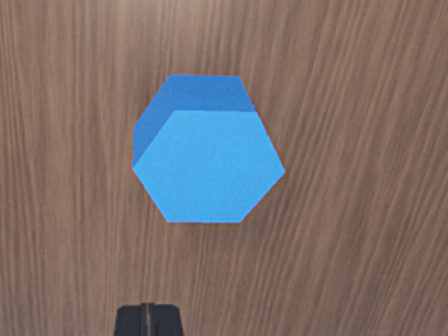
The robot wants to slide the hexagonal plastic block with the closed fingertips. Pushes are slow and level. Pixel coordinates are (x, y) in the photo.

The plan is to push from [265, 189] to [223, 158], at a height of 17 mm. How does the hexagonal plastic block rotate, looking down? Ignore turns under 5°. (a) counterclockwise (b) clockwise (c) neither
c
